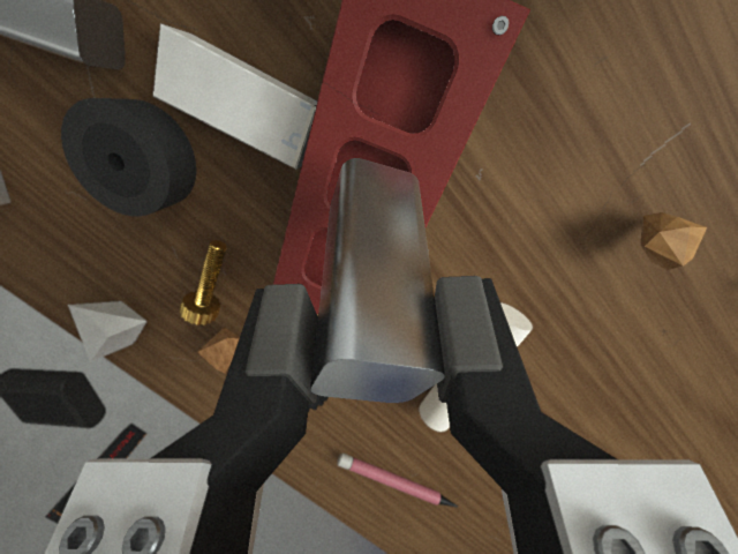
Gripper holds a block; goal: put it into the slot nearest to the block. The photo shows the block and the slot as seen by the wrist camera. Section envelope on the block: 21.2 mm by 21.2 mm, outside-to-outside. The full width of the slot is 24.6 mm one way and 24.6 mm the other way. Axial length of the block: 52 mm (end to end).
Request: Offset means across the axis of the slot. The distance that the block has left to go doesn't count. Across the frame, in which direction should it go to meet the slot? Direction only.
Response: left
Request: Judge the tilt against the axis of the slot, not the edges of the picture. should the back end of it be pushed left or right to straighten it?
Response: left
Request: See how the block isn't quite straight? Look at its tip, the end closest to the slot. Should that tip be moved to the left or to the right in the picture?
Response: Right
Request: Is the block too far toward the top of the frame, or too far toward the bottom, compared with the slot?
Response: Too far toward the top
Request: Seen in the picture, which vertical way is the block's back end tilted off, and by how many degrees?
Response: Down, 26.4°
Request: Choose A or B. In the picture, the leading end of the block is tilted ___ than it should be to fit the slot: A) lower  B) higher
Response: B
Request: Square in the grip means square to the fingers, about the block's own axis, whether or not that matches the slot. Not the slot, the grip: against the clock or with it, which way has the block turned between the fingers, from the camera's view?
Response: with
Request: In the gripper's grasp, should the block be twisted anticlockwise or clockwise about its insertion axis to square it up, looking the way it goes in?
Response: Anticlockwise
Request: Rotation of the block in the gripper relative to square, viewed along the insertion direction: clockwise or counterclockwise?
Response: Clockwise
